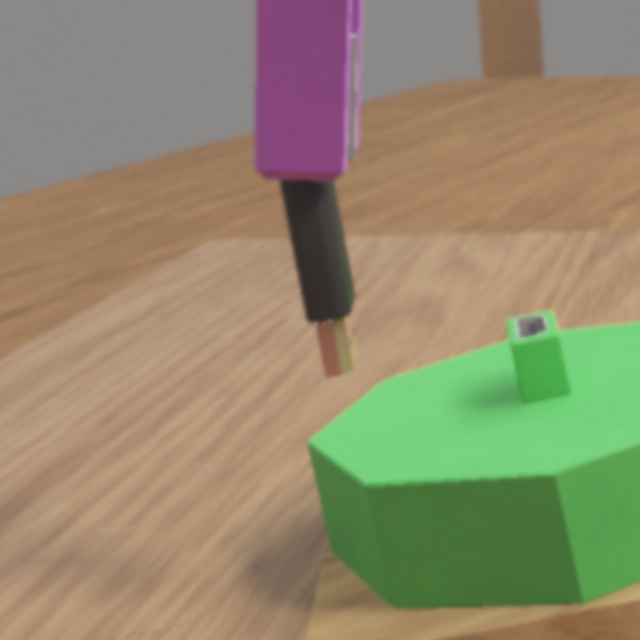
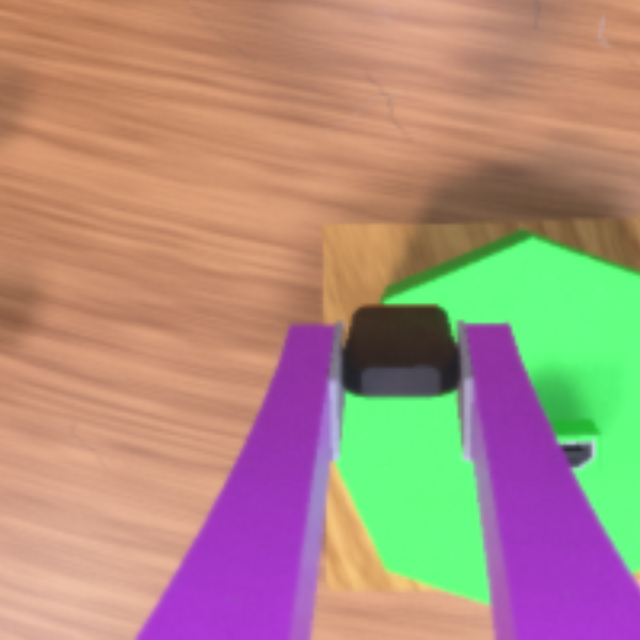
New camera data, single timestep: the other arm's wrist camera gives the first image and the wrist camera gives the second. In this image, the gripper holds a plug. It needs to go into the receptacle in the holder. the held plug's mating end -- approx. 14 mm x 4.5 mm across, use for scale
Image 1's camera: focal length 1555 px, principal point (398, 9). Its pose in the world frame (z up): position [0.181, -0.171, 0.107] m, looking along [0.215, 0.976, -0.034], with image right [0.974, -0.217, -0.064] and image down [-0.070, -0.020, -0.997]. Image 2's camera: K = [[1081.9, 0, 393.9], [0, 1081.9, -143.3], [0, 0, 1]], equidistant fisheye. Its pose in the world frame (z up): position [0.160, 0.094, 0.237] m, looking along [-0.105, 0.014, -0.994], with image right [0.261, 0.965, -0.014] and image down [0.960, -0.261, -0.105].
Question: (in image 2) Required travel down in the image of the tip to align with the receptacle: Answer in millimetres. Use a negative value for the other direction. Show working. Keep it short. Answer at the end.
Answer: Tip at (400, 315), receptacle at (555, 456)
Gap along the axis ≈ 7.6 mm
Pushed straight in, it lands at (400, 309)
Its miss has a component of 150.5 px up in the image
Scale that way ≈ 4.86 px/mm
Offset = 150.5 / 4.86 = 31.0 mm
Answer: 31.0
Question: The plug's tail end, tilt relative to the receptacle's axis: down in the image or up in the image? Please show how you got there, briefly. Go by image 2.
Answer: Tip at (400, 315)
50 mm back along its center line: (400, 381)
If it were straight, that would be at (396, 371)
The difference has a component of 9.9 px down in the image
At about 6.72 px/mm, that's 9.9 / 6.72 = 1.5 mm
Its tail end leans asin(1.5 / 50) = 2° that way, so its tip points up in the image
Answer: down
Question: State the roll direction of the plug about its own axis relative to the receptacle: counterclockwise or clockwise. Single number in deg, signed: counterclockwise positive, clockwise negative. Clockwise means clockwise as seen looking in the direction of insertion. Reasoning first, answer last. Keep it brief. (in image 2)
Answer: Across its tip, its midline runs from (362, 315) to (438, 315)
Matched to the receptacle, that would run from (362, 315) to (438, 315)
So it's rolled about 0°
Answer: 0
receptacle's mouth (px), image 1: (531, 326)
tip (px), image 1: (342, 365)
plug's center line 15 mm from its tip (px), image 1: (325, 274)
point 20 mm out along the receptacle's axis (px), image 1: (507, 218)
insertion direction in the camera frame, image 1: [0.22, 0.98, 0.03]
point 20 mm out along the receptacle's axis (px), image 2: (570, 486)
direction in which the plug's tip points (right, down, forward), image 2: [0.00, 0.23, 0.97]
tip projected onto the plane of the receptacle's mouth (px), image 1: (353, 410)
